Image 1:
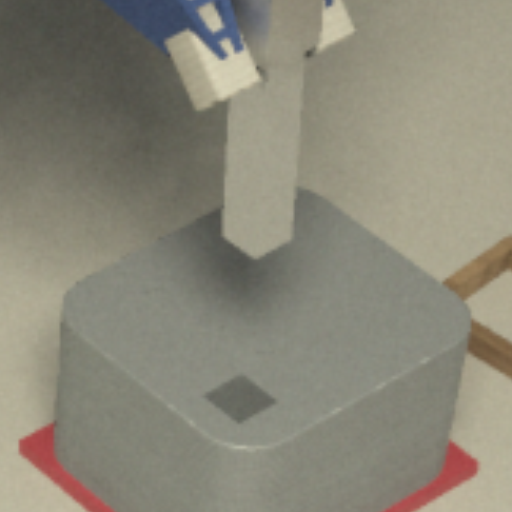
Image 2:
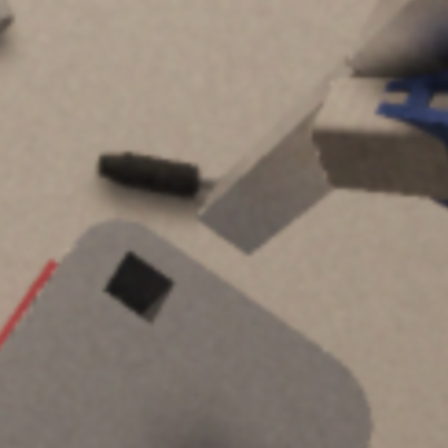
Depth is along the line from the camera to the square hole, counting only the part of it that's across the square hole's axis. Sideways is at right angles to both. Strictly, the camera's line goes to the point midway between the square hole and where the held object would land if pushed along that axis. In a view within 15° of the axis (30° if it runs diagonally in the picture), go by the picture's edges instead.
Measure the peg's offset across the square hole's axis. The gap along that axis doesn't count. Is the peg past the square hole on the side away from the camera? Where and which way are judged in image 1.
Yes

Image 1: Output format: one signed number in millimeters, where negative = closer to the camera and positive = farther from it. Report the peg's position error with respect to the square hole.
2.9

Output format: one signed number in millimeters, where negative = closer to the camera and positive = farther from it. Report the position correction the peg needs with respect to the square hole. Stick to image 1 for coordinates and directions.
-2.9

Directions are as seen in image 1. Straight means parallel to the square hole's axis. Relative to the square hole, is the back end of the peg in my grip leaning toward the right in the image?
No

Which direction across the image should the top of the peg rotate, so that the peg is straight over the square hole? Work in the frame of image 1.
Right

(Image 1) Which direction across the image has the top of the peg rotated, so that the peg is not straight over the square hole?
Left
